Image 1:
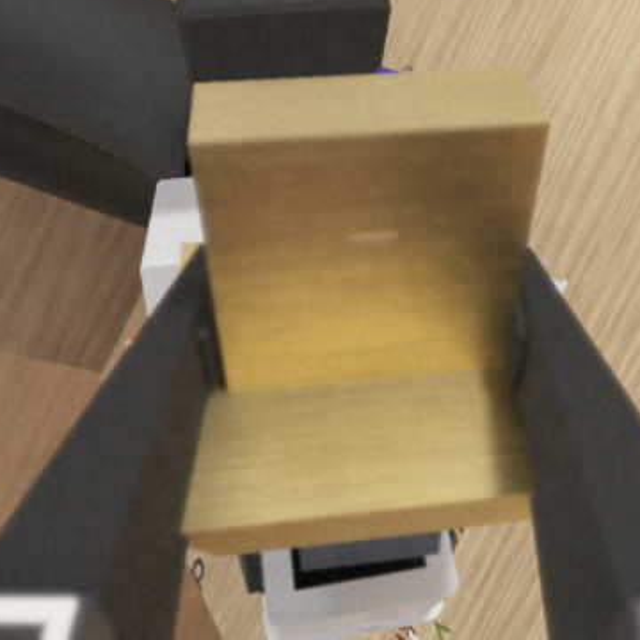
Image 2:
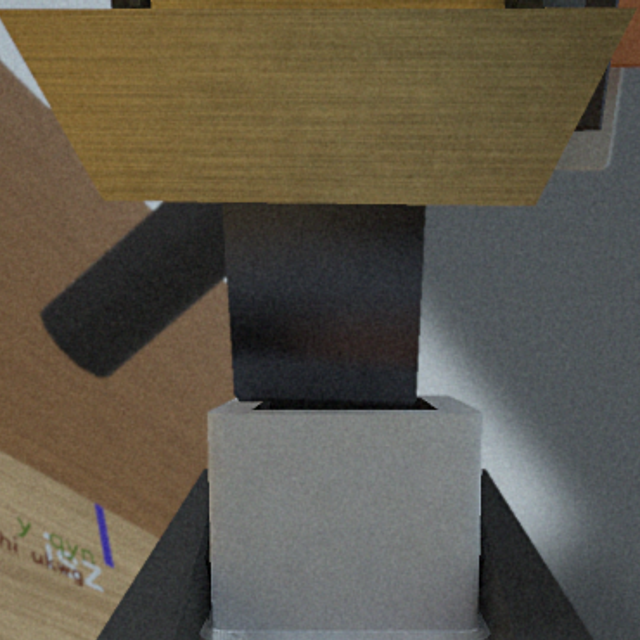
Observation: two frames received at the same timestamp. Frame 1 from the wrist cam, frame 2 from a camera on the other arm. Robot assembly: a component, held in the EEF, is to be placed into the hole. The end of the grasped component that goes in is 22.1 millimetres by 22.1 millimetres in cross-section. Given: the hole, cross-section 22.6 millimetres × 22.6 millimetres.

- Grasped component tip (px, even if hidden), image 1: (362, 501)
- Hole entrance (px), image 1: (351, 508)
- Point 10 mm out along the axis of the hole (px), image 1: (354, 495)
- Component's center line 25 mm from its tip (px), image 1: (363, 413)
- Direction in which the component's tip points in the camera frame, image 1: [-0.01, 0.79, 0.62]
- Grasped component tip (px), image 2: (331, 374)
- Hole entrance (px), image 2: (345, 402)
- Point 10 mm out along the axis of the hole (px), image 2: (345, 328)
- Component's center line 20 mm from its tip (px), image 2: (331, 222)
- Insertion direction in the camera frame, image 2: [0.00, 0.99, 0.12]
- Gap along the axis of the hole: 3.8 mm
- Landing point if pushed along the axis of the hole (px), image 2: (331, 402)
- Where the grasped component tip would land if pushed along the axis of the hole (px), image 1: (361, 506)

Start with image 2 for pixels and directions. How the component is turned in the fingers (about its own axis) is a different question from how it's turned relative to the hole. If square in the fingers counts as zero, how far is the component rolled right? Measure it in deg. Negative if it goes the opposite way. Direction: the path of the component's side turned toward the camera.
+7

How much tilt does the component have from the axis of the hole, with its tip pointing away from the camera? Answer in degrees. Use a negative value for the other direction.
+18

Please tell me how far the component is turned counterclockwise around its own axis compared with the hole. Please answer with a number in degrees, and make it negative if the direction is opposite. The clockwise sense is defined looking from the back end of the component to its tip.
-3

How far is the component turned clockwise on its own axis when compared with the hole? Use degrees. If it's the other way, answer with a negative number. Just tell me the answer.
+3

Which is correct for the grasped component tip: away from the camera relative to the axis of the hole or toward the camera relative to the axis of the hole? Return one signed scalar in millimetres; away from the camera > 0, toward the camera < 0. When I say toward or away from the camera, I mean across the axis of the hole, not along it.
-0.1

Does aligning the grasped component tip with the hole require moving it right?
Yes

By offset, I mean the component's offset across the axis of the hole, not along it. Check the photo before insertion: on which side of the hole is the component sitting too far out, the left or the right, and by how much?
The left, 1.8 mm
